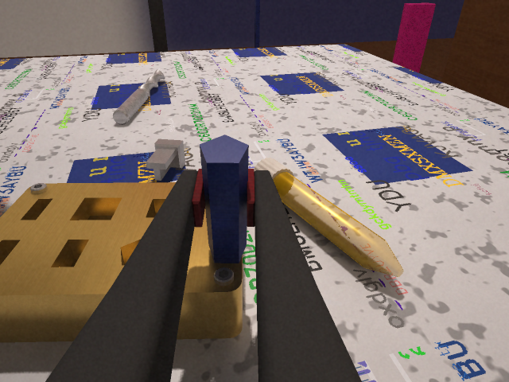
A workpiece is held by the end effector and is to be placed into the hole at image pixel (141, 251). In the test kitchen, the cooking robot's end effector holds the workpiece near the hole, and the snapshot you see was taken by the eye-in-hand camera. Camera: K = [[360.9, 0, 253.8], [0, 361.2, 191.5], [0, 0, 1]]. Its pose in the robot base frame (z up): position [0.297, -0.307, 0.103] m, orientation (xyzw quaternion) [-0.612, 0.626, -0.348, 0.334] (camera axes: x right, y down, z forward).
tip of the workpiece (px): x=227, y=249
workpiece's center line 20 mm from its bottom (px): x=225, y=207
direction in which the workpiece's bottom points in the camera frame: [-0.03, 0.73, 0.68]
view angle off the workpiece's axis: 38 deg
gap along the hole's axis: 1.2 mm
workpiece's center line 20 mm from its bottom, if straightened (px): x=225, y=199
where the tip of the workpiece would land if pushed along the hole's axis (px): x=227, y=252
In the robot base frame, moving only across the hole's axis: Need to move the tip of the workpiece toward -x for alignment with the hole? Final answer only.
no
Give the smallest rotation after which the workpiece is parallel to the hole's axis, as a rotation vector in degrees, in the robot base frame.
[-1, 11, 0]
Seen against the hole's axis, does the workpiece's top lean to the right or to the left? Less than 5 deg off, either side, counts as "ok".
ok
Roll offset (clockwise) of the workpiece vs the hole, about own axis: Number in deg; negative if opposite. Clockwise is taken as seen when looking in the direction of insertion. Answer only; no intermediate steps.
1
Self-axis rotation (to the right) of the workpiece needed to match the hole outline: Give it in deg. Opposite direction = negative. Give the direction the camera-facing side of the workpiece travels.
1
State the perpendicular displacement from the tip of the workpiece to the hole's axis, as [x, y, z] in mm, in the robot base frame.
[0.9, 28.8, 0.0]
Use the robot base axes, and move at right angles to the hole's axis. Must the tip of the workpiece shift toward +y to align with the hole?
yes
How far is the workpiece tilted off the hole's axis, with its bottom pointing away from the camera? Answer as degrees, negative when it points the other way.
11
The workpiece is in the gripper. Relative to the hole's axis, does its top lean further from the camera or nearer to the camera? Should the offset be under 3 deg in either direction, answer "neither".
nearer
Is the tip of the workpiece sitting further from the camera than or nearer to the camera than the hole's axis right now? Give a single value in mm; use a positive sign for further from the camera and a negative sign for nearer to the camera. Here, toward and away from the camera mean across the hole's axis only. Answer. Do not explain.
-7.1
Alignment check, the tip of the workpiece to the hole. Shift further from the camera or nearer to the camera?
further
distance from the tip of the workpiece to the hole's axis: 28.8 mm
